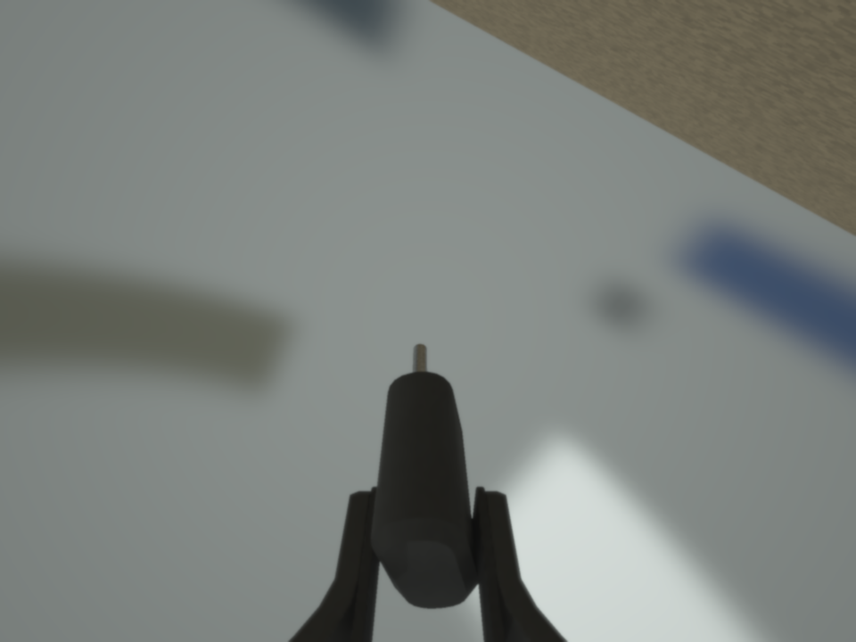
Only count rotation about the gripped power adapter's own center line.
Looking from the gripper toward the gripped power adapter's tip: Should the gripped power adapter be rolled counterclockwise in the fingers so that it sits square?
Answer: no

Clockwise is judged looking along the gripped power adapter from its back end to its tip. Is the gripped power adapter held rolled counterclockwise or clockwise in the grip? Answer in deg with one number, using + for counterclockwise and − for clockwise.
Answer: 12

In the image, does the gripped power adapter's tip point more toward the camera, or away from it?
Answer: away

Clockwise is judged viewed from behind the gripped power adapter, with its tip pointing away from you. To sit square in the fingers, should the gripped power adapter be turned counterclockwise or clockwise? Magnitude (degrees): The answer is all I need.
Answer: clockwise, 12°
